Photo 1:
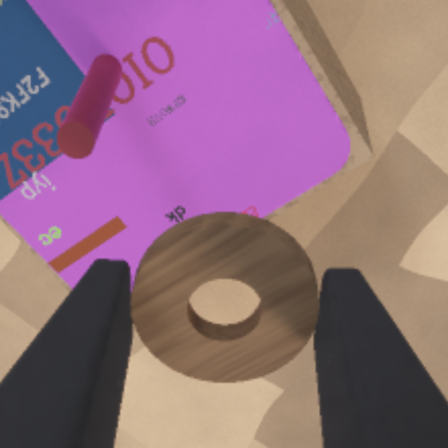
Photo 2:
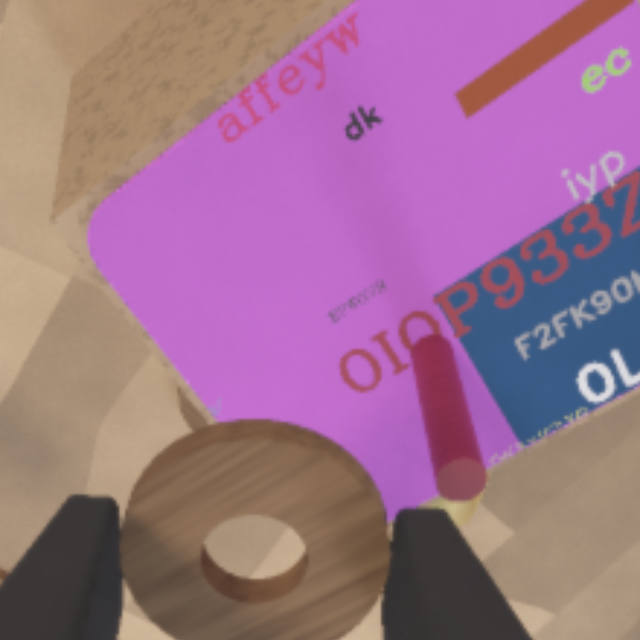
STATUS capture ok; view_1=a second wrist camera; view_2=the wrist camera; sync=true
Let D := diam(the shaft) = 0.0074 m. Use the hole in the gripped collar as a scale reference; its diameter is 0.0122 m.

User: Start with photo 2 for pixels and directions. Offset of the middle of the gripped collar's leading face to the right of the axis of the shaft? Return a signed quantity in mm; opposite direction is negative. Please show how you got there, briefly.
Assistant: Leading end at (255, 536), shaft at (461, 480)
Gap along the axis ≈ 33.7 mm
Pushed straight on, it lands at (260, 400)
Its miss has a component of 191.0 px to the left
Scale that way ≈ 7.06 px/mm
Offset = 191.0 / 7.06 = 27.1 mm
=> -27.1
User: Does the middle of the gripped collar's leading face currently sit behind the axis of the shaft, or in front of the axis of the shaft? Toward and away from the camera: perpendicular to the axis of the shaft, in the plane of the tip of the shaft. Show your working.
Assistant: Photo 2: leading end at (255, 536), shaft at (461, 480)
Photo 1: leading end at (224, 294), shaft at (75, 140)
Let g be the gap along the axis, d the offset away from photo 2's camera, and s the offset to the right in photo 2
s ≈ -27.0 mm
In photo 2 it looks 0.0 mm out along the axis: 0.54 g + 0.83 d + 0.13 s = 0.0
In photo 1 it looks 10.9 mm out along the axis: 0.42 g - 0.7 d + 0.58 s = 10.9
Solving: g = 33.7 mm, d = -17.7 mm
=> In front
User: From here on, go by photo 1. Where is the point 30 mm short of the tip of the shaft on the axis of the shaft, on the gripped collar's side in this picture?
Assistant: (43, 213)
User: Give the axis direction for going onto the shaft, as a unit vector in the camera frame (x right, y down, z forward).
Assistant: [0.05, -0.65, 0.76]
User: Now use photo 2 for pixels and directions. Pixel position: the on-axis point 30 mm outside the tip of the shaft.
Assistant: (490, 606)
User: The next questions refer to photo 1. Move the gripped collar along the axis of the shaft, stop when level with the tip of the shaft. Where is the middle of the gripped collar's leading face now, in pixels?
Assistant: (228, 202)
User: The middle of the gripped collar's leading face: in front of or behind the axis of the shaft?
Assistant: Behind
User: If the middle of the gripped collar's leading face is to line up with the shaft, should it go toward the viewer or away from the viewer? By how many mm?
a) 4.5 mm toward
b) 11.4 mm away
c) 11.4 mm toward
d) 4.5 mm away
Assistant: a
